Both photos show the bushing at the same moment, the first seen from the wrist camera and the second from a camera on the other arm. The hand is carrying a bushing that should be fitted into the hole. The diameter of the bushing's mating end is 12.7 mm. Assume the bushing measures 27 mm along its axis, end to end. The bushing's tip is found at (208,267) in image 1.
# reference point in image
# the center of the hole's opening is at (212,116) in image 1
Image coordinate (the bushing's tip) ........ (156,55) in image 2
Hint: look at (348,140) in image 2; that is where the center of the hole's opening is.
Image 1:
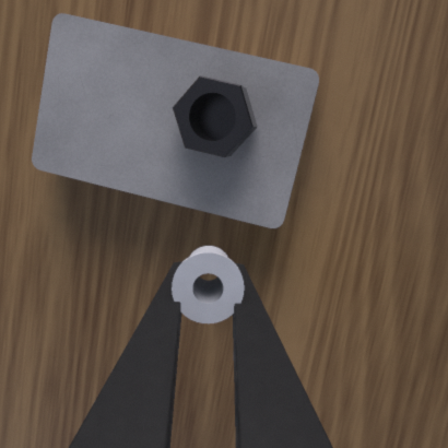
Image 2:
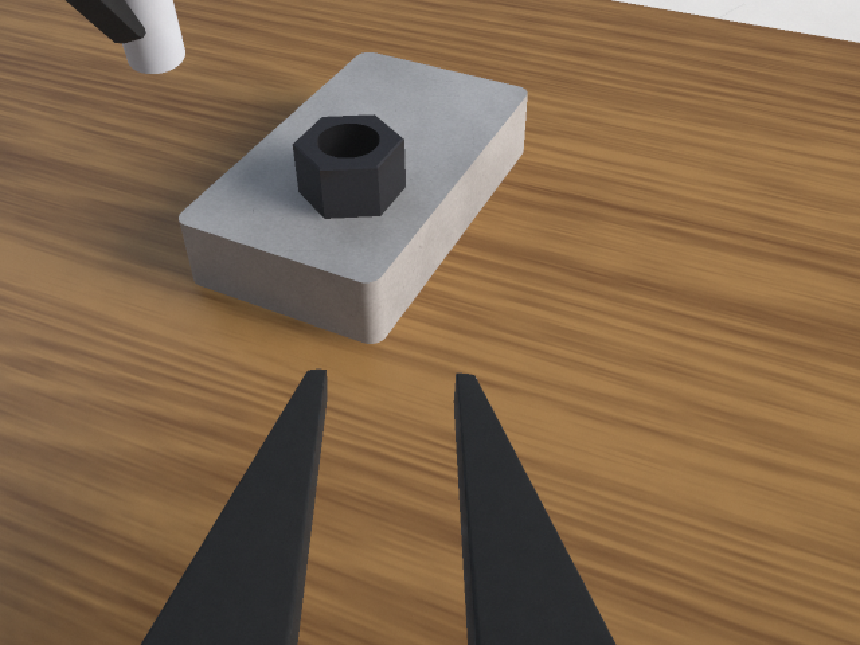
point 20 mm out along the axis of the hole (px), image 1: (199,115)
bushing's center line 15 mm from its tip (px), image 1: (208,278)
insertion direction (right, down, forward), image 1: [0.14, -0.18, 0.97]
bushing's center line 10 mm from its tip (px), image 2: (145,17)
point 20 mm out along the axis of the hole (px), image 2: (341,60)
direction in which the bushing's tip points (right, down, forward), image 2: [-0.01, 0.58, 0.81]
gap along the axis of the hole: 17.3 mm
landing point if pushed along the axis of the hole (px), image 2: (172,122)
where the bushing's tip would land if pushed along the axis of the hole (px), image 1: (218,254)
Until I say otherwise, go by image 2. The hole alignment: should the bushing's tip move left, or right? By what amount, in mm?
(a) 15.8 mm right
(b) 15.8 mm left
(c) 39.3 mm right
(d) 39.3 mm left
c
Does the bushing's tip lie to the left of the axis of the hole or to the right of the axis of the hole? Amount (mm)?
left, 39.3 mm
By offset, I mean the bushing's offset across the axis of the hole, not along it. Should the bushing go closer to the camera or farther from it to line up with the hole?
Closer
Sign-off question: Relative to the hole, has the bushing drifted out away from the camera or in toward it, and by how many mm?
Out away from the camera, 16.9 mm
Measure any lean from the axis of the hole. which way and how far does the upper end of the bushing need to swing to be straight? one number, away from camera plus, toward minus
+10.6°
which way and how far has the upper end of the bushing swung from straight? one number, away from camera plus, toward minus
-10.6°
